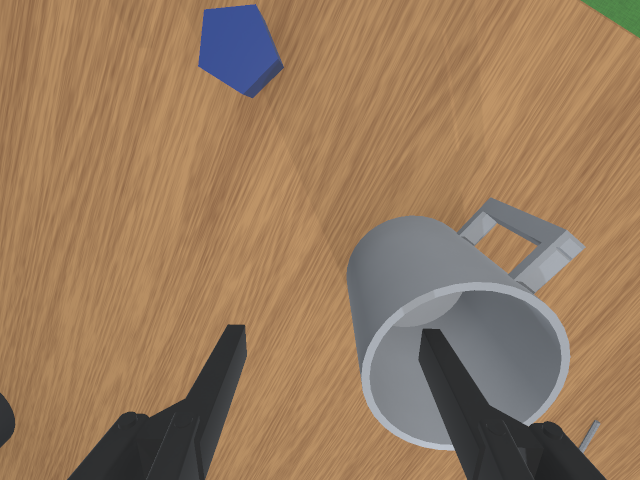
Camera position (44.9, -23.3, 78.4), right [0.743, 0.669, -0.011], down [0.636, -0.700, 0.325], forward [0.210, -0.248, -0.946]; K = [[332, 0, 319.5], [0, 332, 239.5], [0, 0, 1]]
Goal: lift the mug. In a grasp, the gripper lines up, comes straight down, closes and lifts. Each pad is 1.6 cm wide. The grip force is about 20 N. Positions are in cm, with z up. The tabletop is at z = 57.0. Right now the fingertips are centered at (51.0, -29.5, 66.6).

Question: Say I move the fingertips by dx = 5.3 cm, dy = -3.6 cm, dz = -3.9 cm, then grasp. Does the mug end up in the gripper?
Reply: No.

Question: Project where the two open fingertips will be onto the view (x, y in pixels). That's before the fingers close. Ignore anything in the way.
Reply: (293, 389) and (416, 392)
